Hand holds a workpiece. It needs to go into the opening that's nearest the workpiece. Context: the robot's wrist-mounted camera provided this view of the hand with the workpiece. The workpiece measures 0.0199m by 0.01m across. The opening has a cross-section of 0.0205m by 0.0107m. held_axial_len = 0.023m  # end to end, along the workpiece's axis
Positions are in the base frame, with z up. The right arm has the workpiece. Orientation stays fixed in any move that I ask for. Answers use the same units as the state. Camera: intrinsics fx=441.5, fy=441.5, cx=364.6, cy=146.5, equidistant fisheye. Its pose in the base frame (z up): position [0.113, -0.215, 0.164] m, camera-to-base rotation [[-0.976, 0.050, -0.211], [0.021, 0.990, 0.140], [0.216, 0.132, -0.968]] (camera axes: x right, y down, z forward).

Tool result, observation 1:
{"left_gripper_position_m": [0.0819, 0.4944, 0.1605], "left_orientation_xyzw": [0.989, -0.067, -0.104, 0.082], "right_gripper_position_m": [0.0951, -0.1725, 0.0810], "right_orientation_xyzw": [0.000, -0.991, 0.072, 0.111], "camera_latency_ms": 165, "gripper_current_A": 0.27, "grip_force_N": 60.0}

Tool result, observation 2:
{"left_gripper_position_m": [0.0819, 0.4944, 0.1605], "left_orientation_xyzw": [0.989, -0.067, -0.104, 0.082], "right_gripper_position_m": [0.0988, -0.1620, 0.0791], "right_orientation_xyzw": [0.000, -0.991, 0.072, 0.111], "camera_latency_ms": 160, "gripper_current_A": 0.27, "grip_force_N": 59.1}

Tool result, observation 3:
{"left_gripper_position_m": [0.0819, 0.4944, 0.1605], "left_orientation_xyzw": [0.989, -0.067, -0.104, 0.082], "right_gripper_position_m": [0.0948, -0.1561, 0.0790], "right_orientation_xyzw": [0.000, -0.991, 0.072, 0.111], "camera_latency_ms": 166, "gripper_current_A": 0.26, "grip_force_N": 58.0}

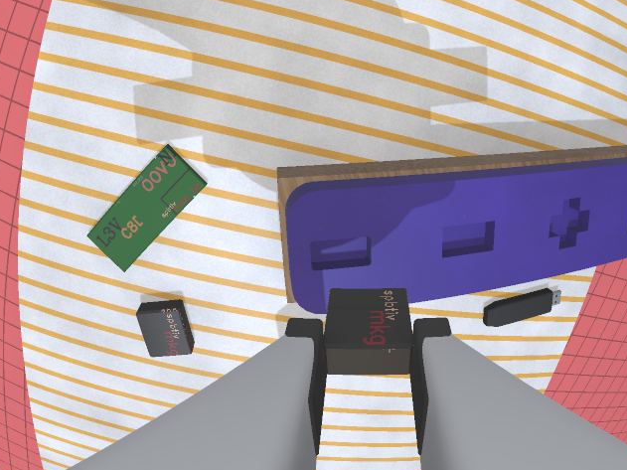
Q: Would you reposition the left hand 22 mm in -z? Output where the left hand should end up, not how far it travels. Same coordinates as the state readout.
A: [0.0819, 0.4944, 0.1385]
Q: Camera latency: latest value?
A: 166 ms
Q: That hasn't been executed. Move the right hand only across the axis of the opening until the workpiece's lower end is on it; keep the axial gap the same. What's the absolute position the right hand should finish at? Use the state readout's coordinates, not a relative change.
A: [0.0961, -0.1566, 0.0790]
